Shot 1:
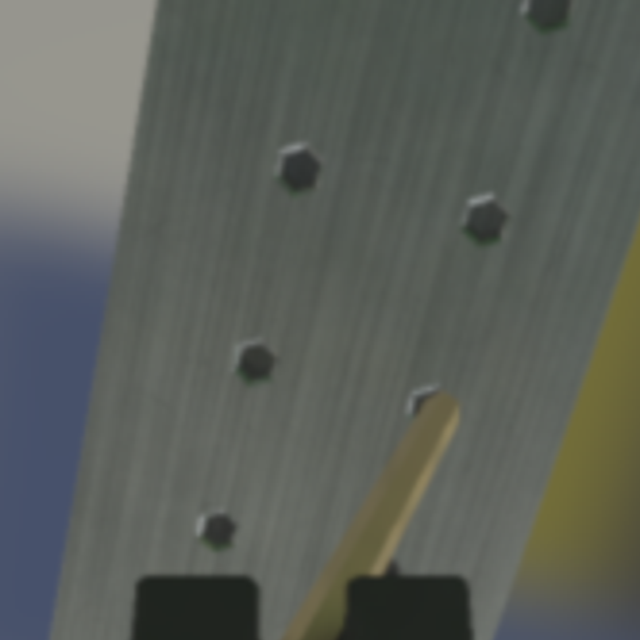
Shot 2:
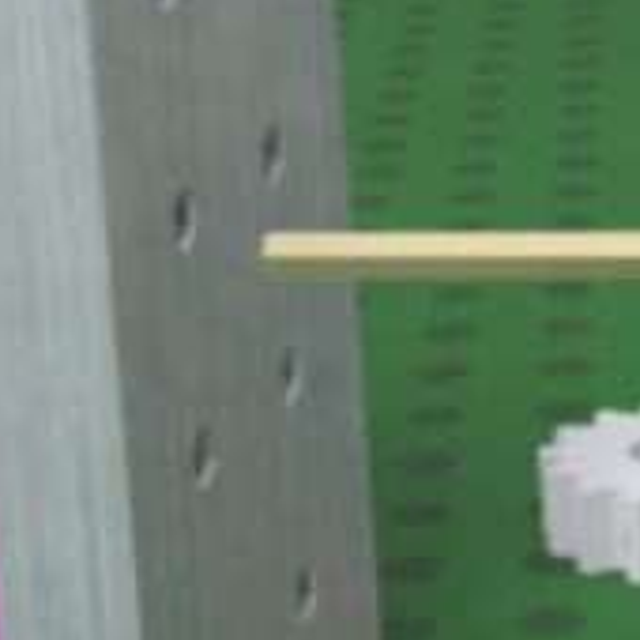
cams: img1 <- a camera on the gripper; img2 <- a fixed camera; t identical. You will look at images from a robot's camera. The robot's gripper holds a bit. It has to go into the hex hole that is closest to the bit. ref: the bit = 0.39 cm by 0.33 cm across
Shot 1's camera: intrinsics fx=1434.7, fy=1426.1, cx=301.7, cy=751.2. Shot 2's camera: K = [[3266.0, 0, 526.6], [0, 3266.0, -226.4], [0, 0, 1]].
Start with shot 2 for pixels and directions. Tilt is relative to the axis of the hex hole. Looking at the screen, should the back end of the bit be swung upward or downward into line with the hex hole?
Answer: downward
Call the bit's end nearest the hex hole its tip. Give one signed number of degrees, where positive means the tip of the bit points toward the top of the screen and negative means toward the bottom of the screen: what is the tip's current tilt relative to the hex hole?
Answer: -2
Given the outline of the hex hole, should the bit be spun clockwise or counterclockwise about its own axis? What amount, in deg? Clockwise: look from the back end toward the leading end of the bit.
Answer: 14° clockwise
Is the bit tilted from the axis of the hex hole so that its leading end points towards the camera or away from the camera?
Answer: towards
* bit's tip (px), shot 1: [442, 409]
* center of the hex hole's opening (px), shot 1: [429, 409]
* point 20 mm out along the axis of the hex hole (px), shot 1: [424, 474]
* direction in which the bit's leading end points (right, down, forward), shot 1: [0.23, -0.46, 0.86]
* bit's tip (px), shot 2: [267, 255]
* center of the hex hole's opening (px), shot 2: [184, 219]
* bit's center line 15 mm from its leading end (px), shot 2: [457, 255]
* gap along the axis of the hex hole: 7.0 mm
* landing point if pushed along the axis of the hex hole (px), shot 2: [183, 252]
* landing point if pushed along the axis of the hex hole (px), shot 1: [444, 389]
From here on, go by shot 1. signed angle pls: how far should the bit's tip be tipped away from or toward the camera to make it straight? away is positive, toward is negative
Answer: -2°
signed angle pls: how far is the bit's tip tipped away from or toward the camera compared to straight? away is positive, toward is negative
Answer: +2°
